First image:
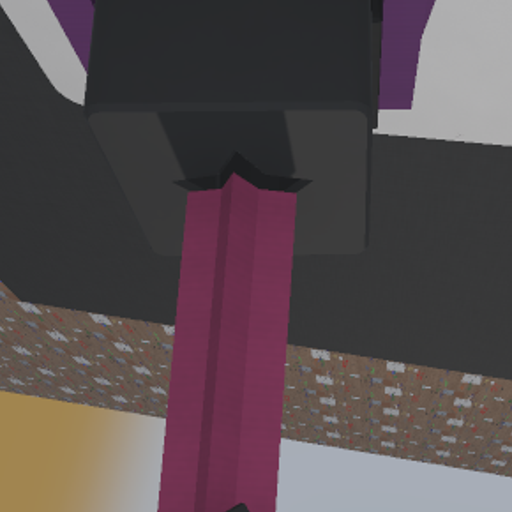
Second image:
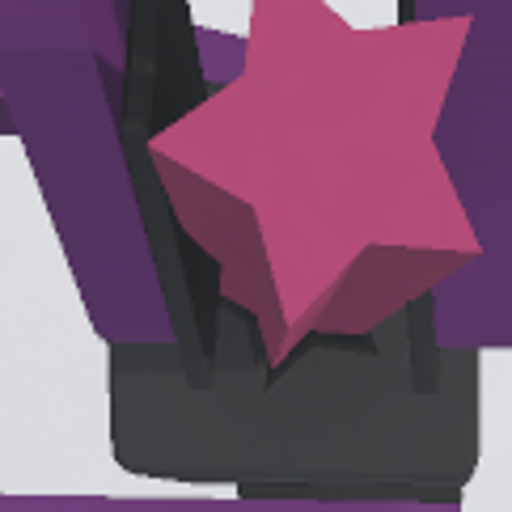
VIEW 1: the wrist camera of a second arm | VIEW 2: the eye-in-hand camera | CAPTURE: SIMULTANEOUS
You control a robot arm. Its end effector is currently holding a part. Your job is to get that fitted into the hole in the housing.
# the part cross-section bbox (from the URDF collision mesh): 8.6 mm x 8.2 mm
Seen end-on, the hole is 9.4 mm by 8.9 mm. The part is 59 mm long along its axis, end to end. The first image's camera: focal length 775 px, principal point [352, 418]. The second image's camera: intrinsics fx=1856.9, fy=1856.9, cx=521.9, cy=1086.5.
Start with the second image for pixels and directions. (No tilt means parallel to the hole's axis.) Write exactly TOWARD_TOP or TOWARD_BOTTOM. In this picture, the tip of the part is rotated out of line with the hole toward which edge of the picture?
TOWARD_TOP
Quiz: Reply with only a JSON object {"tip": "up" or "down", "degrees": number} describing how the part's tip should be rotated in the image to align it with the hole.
{"tip": "down", "degrees": 3}
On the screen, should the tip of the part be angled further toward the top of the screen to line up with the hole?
No
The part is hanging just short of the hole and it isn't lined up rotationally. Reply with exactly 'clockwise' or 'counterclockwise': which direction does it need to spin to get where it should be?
clockwise
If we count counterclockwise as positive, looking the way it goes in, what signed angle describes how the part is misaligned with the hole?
3°
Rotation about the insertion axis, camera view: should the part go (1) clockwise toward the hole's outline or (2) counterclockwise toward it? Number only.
1
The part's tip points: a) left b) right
a
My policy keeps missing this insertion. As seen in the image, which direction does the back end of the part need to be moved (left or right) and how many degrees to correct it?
Left, 6 degrees
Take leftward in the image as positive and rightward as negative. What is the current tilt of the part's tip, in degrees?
6°
